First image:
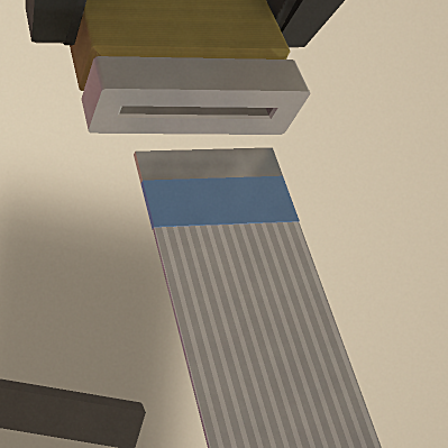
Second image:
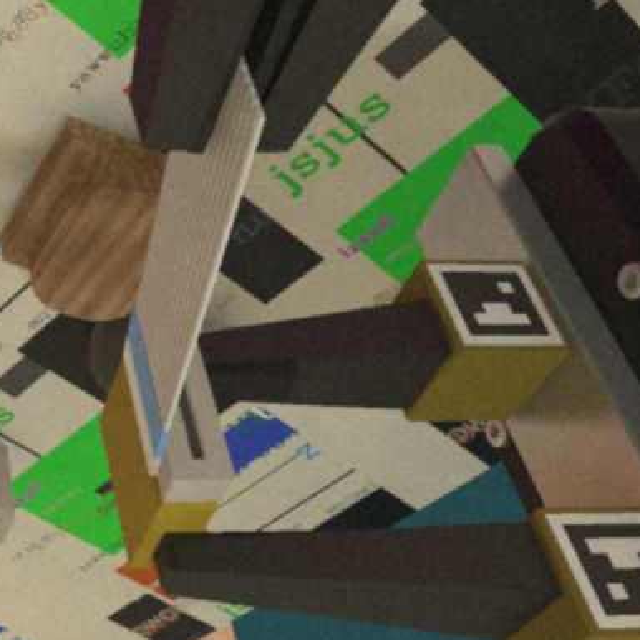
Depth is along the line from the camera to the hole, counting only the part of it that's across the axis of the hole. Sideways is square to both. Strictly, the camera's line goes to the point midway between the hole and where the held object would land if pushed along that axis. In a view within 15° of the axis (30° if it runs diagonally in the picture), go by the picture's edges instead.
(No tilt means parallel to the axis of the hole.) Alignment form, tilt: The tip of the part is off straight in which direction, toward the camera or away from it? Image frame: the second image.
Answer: The tip is off straight by 5° away from the camera.
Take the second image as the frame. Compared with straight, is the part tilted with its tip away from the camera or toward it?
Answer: It's tilted with its tip away from the camera.
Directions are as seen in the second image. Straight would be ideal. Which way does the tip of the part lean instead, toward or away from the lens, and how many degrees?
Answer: Away from the lens, 5°
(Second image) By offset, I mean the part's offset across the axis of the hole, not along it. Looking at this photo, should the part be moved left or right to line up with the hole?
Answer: It should be moved right.
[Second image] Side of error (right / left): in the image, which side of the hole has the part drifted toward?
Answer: Left
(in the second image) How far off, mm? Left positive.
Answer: 3.9 mm
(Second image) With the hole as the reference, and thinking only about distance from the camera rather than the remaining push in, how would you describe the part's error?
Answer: Closer to the camera than the target
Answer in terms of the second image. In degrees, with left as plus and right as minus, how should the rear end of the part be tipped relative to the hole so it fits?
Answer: -4°
